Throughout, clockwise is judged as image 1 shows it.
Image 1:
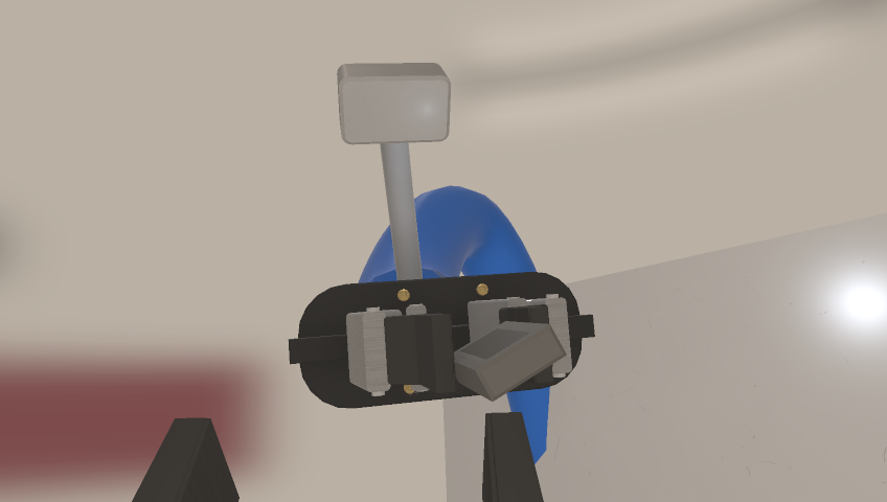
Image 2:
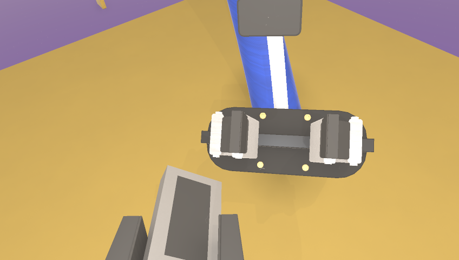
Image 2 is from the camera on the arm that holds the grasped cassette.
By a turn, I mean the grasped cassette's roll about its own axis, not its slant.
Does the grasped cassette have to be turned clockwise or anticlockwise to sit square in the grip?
clockwise
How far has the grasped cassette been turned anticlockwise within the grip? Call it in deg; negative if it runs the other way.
25.4
